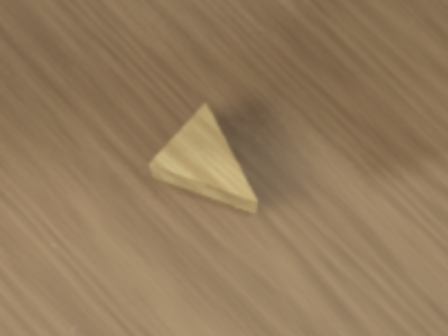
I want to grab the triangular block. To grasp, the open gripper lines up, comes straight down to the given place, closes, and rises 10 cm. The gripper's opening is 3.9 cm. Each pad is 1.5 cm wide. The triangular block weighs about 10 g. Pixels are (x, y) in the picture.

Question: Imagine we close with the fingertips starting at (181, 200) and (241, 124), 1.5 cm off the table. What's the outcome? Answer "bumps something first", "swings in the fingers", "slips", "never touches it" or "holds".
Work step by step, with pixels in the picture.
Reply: Way in: clear.
The fingers overlap it by 0.9 cm from their tips.
Width at the pads: 2.5 cm
Once gripped, the pads press on it about 20° from head-on.
Weight: about 10 g
Center of mass: (204, 162), 0.2 cm horizontally from the middle of where it's gripped
The pads can hold that.
Answer: holds
